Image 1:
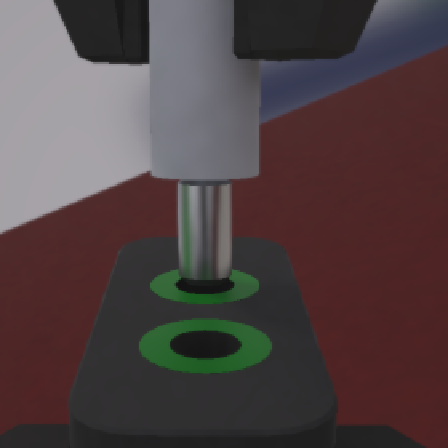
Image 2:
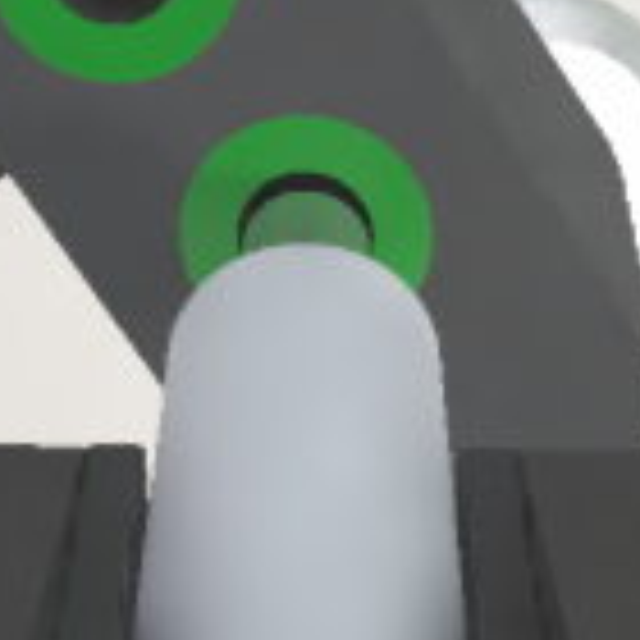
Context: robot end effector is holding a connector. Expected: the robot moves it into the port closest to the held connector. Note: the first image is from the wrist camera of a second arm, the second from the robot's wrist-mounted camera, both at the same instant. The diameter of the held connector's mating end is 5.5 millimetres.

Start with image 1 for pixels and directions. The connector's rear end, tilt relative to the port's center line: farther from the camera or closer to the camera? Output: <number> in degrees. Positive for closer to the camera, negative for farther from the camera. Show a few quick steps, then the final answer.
Leading end at x=205, y=281
20 mm back along its center line: x=204, y=82
If it were straight, that would be at x=205, y=82
The difference has a component of 1.8 px farther from the camera
At about 0.93 px/mm, that's 1.8 / 0.93 = 1.9 mm
Its rear end leans asin(1.9 / 20) = 5° that way, so its leading end points closer to the camera
Answer: -5

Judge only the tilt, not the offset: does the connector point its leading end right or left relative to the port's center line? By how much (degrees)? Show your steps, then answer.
Leading end at x=205, y=281
20 mm back along its center line: x=204, y=82
If it were straight, that would be at x=205, y=82
The difference has a component of 0.5 px left
At about 10.39 px/mm, that's 0.5 / 10.39 = 0.0 mm
Its rear end leans asin(0.0 / 20) = 0° that way
Answer: 0°
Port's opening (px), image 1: x=204, y=284
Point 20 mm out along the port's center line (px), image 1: x=205, y=86
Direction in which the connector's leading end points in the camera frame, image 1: [0.00, 0.98, 0.18]
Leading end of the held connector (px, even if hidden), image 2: x=305, y=240
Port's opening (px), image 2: x=305, y=235
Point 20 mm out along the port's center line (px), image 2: x=269, y=446
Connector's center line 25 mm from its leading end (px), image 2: x=300, y=577
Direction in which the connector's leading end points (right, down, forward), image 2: [-0.01, -0.31, 0.95]
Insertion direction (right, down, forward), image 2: [0.05, -0.23, 0.97]
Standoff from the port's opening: 0.3 mm
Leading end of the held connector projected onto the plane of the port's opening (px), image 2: x=305, y=237
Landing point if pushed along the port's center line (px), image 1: x=205, y=284

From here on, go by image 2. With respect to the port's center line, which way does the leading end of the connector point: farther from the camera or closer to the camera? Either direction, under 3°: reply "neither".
Closer

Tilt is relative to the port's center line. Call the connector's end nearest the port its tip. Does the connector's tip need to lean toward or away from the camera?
It needs to lean away from the camera.
